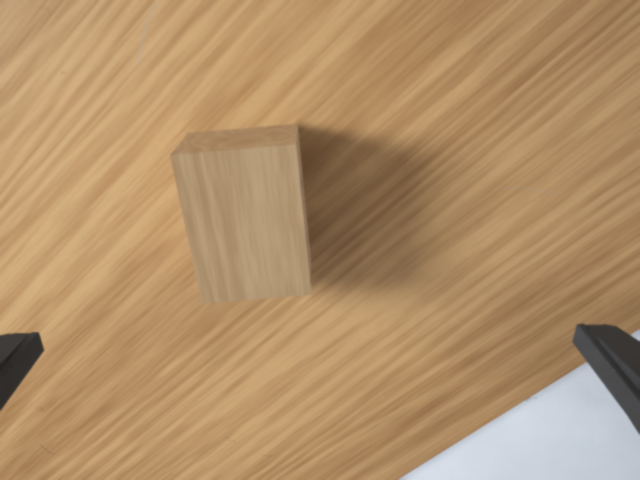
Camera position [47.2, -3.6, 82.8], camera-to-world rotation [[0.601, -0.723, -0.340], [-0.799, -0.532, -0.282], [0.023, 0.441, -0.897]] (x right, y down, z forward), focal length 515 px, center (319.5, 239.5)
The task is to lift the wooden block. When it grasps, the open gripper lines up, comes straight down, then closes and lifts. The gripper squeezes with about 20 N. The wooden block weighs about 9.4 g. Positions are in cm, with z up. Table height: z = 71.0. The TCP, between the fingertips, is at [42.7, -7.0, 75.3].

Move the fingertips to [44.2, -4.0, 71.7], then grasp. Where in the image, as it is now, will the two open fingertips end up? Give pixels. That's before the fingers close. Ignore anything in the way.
[12, 122] and [457, 119]

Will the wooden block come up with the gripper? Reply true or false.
false
